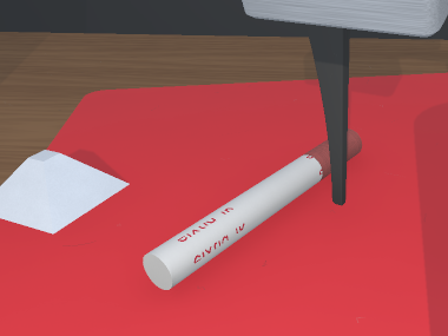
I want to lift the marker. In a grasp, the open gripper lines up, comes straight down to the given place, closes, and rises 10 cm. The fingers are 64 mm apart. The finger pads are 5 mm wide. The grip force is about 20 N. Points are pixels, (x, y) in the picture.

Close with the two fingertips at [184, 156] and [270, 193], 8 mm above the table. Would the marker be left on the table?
Yes
